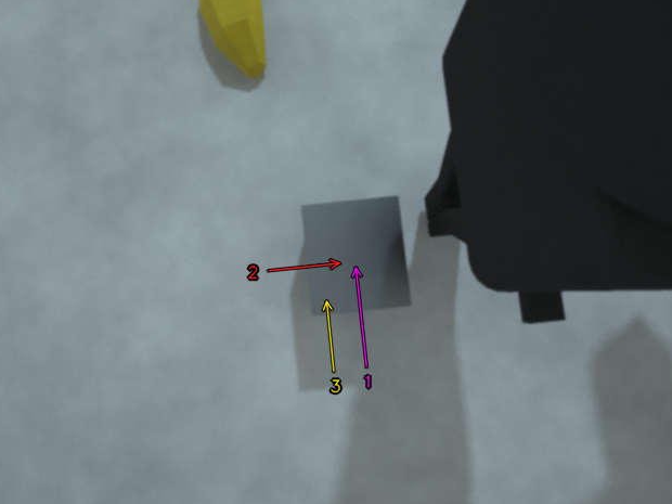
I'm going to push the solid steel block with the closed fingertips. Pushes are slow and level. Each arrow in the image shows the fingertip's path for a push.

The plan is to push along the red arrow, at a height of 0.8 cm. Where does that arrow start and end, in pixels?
From (268, 270) to (339, 263)

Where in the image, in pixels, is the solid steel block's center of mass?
(353, 259)

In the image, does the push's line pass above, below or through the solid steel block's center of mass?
Through it

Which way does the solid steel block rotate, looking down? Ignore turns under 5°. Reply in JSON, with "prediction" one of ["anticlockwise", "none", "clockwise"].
{"prediction": "none"}
